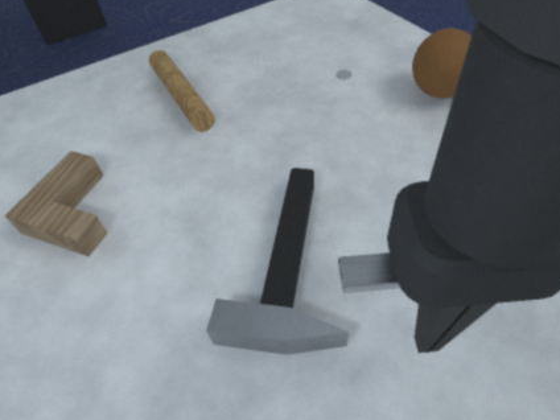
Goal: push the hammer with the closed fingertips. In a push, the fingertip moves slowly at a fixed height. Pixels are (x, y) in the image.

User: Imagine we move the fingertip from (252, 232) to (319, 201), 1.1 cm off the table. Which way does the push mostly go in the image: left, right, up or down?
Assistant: right

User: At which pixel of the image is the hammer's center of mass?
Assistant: (269, 318)

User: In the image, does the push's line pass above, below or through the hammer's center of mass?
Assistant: Above it

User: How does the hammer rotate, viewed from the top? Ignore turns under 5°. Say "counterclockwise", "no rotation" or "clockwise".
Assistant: clockwise
